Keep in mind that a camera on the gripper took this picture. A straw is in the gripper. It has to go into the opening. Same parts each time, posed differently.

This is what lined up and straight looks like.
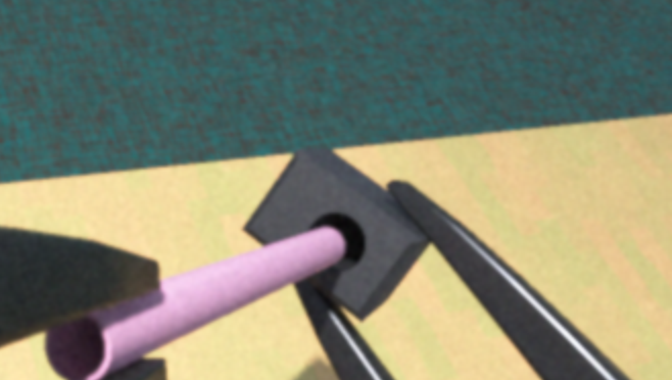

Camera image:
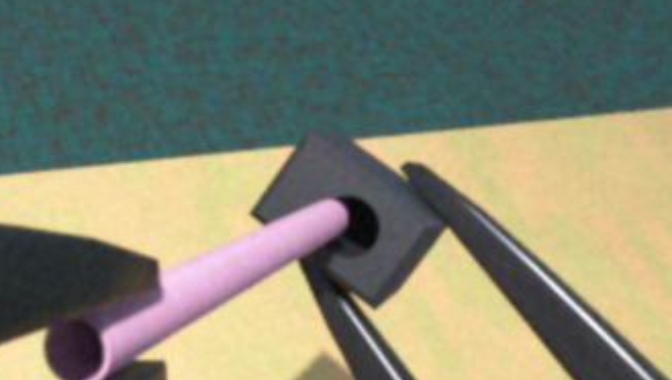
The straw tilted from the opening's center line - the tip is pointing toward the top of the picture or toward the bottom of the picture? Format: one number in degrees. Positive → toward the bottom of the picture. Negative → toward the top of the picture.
-3
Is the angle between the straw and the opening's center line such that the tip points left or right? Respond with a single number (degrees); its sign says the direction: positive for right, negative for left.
0
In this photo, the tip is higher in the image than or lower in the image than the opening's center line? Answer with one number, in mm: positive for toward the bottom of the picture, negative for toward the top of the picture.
-2
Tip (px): [329, 218]

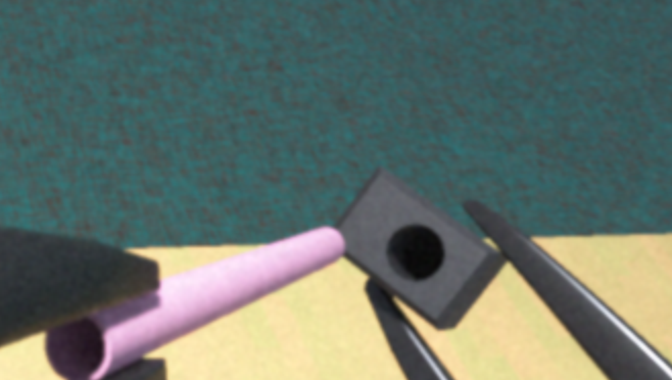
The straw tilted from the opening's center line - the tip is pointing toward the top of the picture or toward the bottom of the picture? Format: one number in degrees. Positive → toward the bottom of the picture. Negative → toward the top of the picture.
-8
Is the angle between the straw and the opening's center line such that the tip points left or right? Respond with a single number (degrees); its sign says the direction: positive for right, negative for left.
0
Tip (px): [326, 246]

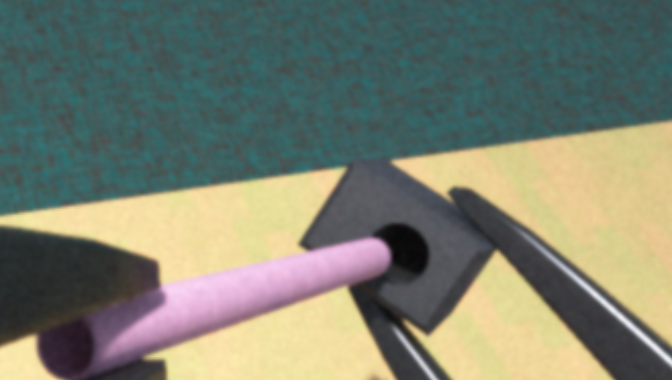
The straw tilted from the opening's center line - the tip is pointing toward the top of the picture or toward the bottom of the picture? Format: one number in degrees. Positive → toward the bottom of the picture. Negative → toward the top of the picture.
1
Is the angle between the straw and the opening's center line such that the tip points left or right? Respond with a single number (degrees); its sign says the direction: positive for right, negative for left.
3
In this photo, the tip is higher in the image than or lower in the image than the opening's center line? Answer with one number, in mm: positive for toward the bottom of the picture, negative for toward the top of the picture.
0
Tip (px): [371, 257]

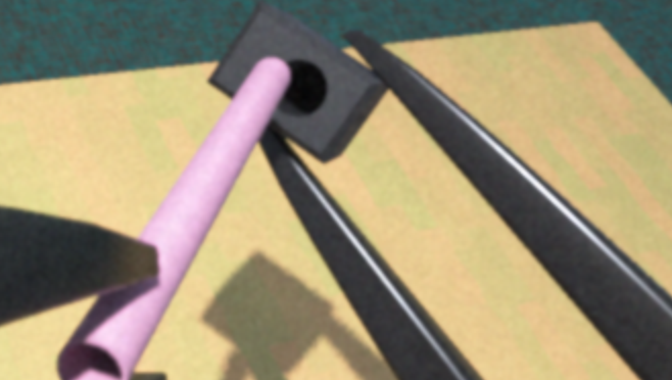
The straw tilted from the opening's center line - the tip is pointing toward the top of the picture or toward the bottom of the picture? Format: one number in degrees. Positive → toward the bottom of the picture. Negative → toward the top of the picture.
-16
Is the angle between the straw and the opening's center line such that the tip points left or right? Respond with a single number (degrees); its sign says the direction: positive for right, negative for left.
-1
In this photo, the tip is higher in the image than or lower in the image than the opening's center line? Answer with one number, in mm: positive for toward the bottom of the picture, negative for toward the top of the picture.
-3
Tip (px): [271, 76]

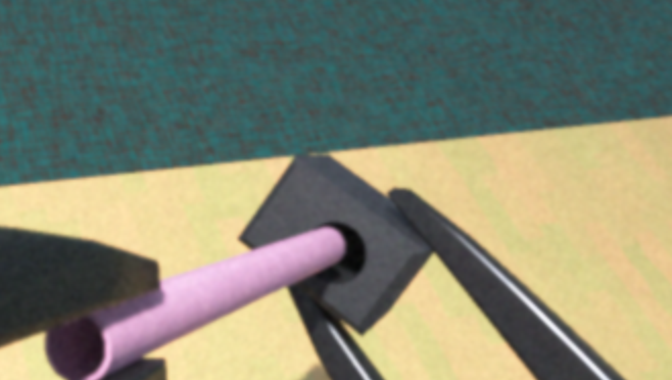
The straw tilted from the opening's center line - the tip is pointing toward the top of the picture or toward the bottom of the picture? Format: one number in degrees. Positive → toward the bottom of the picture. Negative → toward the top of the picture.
0
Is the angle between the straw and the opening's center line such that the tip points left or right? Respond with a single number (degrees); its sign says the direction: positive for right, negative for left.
0
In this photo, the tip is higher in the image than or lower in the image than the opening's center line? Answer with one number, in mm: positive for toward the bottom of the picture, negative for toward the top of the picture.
-2
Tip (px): [326, 246]

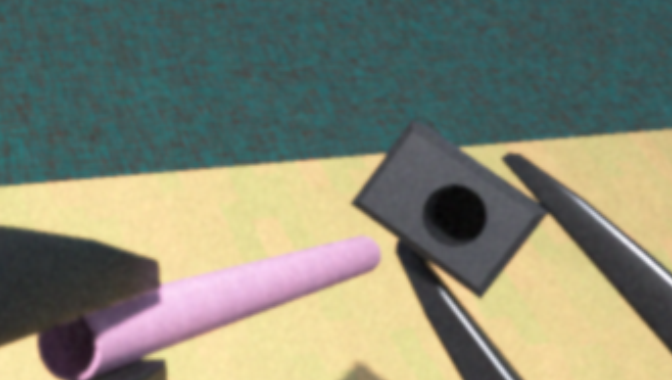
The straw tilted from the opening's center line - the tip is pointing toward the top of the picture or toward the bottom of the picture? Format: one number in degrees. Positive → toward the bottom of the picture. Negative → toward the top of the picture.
-1
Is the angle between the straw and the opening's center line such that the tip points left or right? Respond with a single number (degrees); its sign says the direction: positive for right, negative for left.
6
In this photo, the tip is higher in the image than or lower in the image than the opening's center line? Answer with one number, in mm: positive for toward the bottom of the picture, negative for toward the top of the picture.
9
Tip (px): [362, 254]

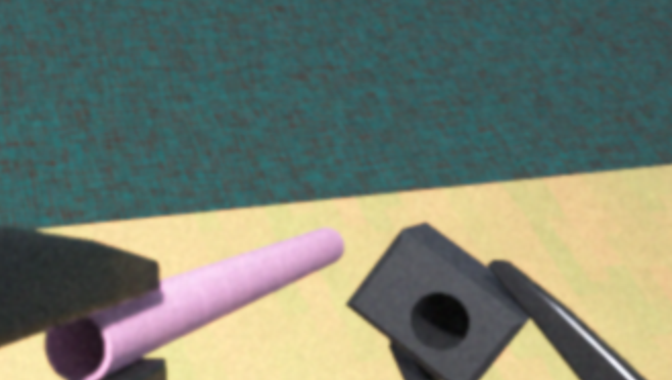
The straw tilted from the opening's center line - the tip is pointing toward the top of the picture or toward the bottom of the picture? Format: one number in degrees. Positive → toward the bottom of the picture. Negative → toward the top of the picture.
-1
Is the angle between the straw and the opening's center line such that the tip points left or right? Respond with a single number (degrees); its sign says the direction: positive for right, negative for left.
-2
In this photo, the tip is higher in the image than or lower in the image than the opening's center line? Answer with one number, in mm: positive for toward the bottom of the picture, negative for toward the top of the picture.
-20
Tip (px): [326, 246]
